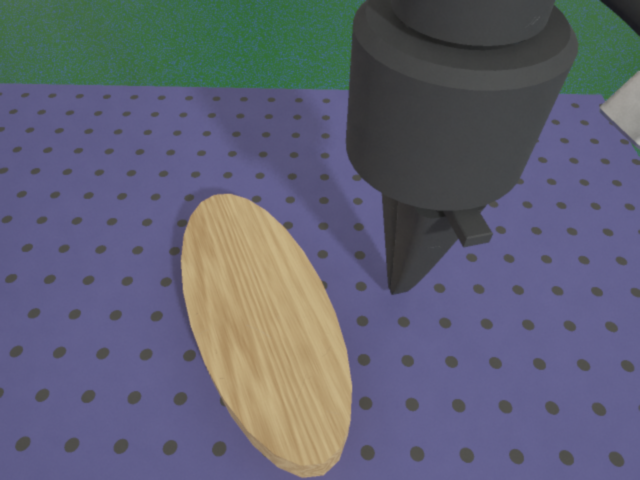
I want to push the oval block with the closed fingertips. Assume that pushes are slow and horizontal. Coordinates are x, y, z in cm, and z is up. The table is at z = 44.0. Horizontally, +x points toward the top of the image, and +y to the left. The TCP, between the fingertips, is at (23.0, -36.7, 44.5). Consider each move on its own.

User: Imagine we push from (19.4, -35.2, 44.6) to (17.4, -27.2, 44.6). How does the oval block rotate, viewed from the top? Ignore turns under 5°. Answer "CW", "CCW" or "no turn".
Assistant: CW

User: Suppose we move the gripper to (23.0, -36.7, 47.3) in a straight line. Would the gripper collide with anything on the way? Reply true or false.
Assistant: false

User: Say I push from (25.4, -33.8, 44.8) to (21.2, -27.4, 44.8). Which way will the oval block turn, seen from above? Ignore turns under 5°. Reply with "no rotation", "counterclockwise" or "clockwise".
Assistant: counterclockwise

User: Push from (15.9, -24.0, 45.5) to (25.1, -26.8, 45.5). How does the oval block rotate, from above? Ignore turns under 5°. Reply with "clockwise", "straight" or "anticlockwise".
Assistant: clockwise

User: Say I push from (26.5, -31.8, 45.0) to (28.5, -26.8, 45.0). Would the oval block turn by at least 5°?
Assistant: Yes.

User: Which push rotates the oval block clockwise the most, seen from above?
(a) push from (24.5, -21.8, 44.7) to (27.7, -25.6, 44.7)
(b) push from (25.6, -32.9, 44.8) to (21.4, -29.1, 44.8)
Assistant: (a)
